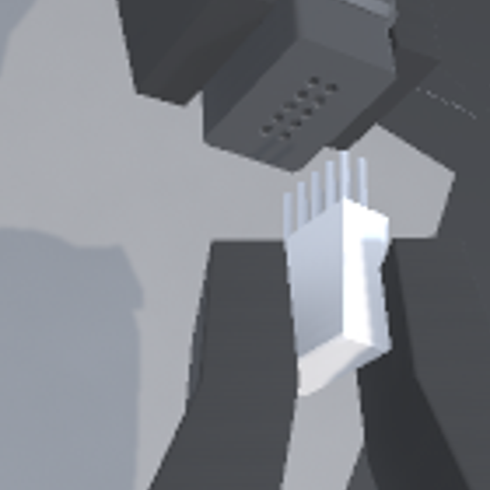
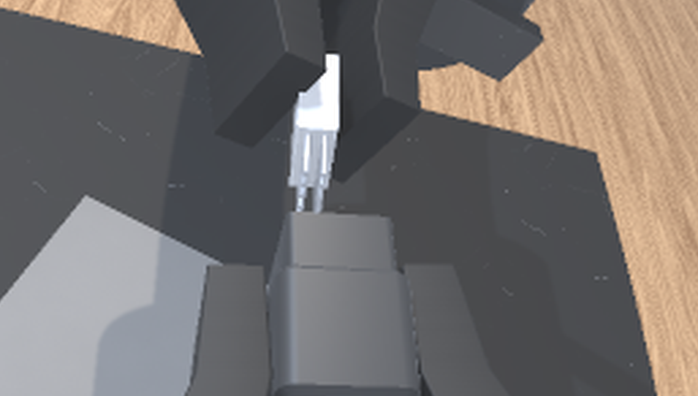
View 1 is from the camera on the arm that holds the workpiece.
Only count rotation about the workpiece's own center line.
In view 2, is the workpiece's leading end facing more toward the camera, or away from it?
toward
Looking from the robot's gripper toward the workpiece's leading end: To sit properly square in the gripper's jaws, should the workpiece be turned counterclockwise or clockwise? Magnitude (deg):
counterclockwise, 29 deg
